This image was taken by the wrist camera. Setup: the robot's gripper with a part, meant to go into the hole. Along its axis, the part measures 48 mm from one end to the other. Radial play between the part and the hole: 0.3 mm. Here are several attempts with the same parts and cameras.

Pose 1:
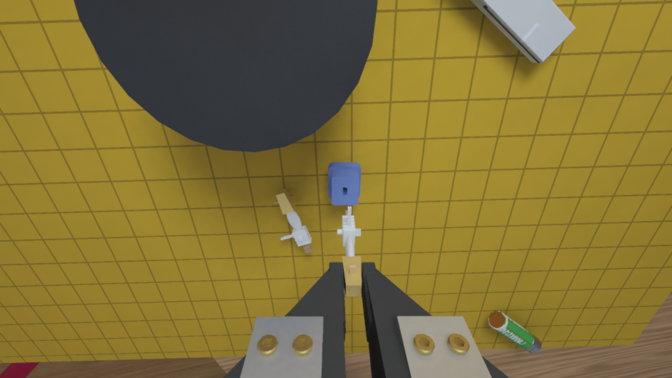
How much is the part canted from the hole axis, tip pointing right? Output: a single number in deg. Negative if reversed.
0.0
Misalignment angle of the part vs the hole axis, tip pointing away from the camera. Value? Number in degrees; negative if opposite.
0.0
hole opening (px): (345, 191)

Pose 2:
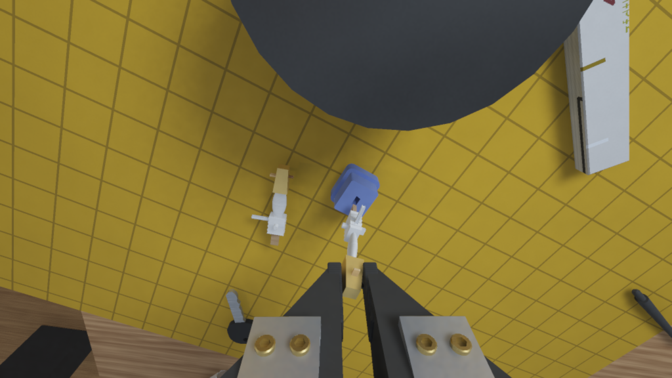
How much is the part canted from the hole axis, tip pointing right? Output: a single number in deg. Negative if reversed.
4.5
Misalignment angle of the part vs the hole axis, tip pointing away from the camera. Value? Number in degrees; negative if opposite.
-5.5
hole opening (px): (356, 201)

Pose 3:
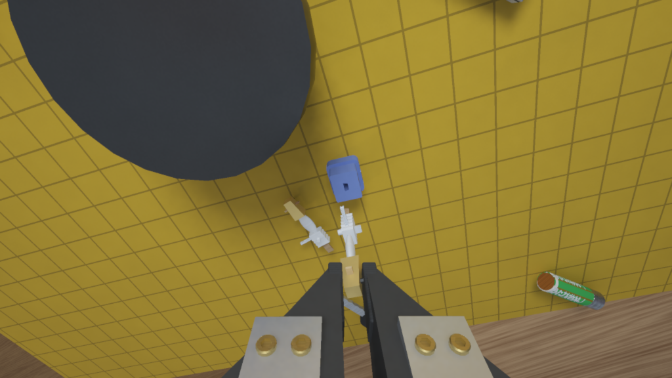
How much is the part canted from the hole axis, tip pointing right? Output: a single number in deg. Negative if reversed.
0.0
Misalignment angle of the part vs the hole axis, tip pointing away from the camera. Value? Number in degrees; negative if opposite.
0.1
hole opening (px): (346, 186)

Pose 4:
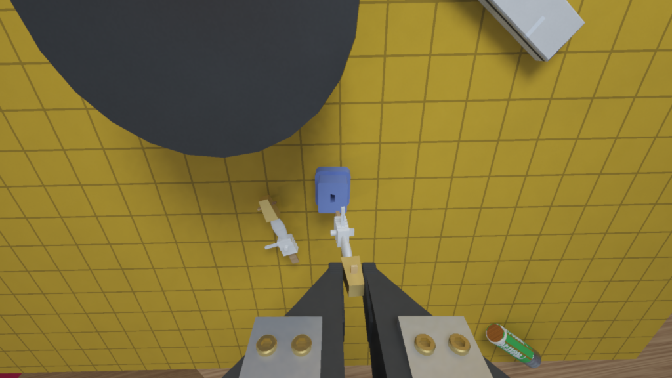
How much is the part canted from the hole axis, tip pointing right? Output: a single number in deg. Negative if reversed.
-6.8
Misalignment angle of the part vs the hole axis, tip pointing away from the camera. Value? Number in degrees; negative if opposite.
0.1
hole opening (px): (332, 198)

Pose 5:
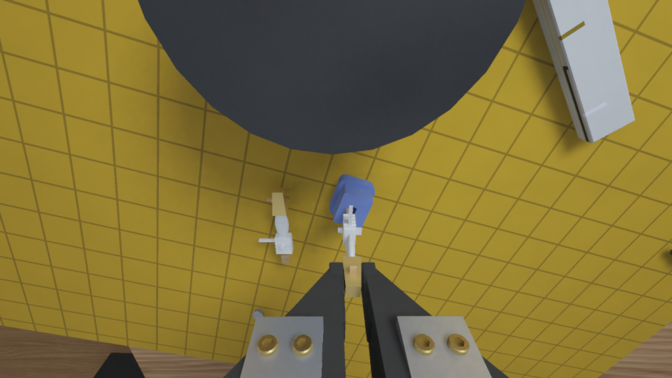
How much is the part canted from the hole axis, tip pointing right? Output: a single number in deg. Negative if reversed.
0.6
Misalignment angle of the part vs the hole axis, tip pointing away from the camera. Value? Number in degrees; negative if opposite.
-1.2
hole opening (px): (353, 211)

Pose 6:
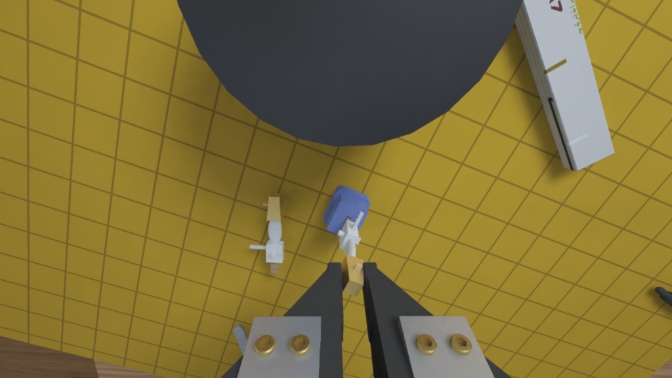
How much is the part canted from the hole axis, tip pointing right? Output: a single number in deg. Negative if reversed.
-0.3
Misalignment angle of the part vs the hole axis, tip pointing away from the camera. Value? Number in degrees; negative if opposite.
-0.2
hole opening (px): (347, 220)

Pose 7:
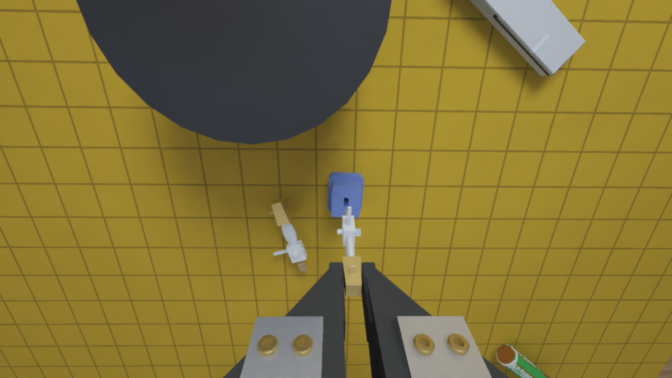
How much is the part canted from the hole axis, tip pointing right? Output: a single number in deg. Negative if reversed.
0.9
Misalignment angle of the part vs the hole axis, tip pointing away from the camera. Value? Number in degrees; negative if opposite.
-5.8
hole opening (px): (346, 202)

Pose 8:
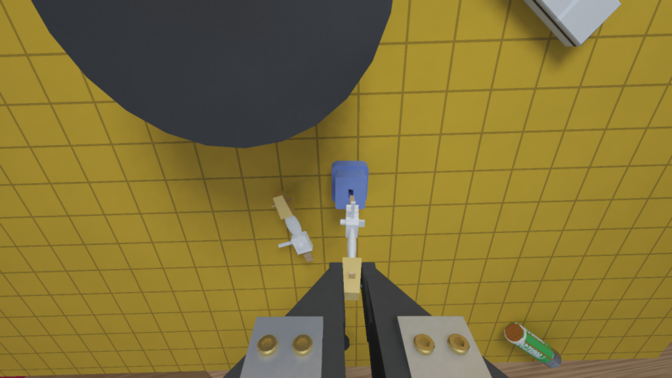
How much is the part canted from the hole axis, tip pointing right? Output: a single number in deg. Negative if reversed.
5.1
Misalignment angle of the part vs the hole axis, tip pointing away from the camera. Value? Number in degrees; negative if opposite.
-13.8
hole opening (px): (350, 193)
